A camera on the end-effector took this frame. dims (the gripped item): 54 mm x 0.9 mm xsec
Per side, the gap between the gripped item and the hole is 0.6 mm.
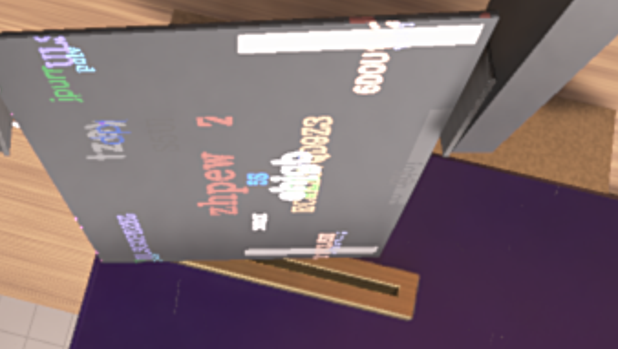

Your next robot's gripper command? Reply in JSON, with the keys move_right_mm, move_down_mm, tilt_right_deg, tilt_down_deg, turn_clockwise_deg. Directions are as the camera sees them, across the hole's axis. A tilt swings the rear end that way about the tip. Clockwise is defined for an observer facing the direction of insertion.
{"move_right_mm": 7.8, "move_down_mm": -2.4, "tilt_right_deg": 6, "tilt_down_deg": 3, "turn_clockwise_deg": 14}
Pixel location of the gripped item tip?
(238, 257)
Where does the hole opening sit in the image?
(269, 260)
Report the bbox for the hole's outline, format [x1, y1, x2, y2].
[144, 225, 397, 296]
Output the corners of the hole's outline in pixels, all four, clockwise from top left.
(146, 225), (397, 286), (395, 296), (144, 234)
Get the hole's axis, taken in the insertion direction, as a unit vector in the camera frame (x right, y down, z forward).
[-0.01, 0.31, 0.95]
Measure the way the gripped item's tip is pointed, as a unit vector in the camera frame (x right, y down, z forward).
[0.09, 0.36, 0.93]
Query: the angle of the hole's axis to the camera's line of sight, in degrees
14
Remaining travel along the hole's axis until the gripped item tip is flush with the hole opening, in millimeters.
Hard to tell from nearly end-on: about 0 to 18 mm. A look from the side would settle it.
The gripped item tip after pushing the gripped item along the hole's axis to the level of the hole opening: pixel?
(233, 271)
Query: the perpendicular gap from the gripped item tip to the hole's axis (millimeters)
8
